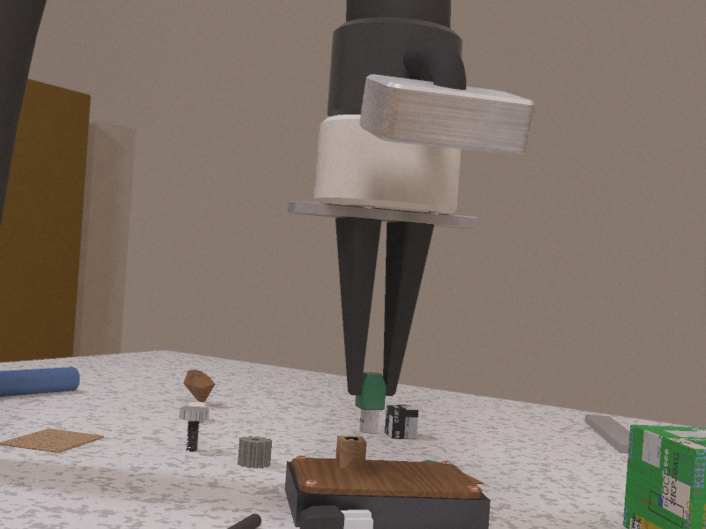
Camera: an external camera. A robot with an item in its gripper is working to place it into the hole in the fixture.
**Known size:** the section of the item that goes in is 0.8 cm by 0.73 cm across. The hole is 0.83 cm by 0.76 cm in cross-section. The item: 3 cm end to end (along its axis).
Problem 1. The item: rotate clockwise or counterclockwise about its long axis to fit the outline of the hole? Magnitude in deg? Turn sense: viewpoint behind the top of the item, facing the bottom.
Hard to tell from this view: somewhere between 31° clockwise and 1° clockwise. A closer look or another angle would help.

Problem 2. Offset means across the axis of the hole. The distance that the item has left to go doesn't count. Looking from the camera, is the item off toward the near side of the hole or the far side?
Near side

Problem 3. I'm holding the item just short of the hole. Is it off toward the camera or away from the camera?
It's off toward the camera.

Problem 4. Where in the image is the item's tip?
(368, 431)

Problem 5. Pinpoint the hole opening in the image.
(351, 438)

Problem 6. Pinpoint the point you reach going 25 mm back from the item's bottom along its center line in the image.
(371, 382)

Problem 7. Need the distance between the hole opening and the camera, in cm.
50.6 cm

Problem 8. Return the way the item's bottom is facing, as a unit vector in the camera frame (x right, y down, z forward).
[-0.07, 1.00, -0.01]

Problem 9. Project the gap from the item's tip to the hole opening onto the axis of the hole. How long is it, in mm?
12.4 mm

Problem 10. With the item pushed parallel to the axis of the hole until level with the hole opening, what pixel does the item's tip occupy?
(366, 456)

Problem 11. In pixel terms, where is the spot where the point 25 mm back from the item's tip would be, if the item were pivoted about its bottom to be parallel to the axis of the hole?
(371, 382)

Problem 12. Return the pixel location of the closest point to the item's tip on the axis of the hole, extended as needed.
(353, 416)

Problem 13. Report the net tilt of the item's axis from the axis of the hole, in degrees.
1°
